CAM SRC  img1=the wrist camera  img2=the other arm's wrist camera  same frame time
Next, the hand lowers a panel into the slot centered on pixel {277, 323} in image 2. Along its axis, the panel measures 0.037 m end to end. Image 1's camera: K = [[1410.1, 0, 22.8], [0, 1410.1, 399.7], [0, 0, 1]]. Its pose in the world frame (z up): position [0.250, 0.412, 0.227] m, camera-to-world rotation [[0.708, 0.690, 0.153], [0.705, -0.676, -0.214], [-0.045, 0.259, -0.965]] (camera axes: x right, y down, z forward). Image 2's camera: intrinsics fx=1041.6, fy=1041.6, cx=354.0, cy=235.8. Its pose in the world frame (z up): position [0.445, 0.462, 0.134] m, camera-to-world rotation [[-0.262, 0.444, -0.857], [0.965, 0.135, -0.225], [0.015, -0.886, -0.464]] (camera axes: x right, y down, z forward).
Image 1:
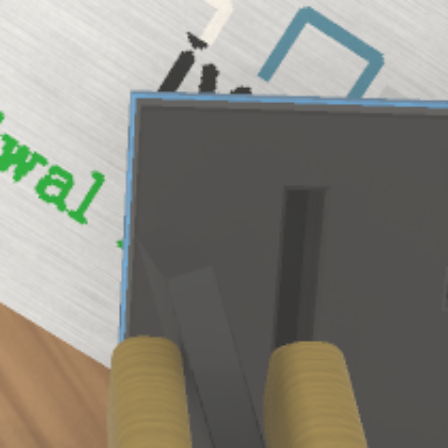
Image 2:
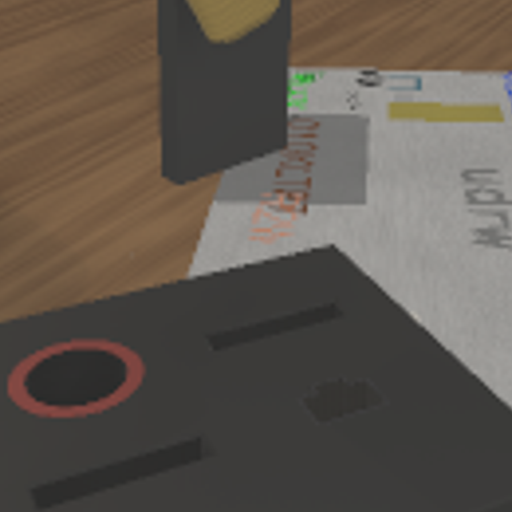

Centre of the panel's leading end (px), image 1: (183, 328)
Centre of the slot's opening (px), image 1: (299, 284)
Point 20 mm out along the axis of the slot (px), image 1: (322, 312)
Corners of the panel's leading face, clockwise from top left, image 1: (135, 235), (174, 223), (230, 420), (192, 431)
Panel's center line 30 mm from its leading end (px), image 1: (215, 380)
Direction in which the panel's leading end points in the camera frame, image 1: [0.01, -0.22, 0.97]
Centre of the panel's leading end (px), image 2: (226, 162)
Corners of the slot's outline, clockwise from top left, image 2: (204, 334), (334, 300), (347, 313), (215, 348)
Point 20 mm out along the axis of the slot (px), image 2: (274, 224)
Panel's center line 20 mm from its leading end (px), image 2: (227, 56)
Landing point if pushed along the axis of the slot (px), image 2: (231, 282)
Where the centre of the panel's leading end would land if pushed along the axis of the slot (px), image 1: (172, 291)

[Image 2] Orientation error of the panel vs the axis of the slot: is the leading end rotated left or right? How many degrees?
Left, 3°

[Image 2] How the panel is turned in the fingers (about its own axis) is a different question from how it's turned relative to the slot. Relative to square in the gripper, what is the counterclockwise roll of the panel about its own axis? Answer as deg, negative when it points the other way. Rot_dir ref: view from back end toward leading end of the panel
+19

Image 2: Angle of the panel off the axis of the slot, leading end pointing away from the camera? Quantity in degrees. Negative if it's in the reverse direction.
+1

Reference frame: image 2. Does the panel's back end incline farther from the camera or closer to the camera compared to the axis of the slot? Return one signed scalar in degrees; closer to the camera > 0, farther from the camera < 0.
+1

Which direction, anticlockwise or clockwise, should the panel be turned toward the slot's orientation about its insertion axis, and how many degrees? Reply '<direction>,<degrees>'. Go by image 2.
clockwise,19

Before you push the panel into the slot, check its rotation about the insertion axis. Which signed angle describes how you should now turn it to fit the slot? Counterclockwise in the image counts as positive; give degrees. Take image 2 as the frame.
-19°

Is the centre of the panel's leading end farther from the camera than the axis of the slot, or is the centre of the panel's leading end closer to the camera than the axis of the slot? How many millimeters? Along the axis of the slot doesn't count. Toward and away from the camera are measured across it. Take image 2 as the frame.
Farther, 15.6 mm

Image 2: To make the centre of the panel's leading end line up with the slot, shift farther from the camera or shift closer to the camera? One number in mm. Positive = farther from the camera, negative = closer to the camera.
-15.6
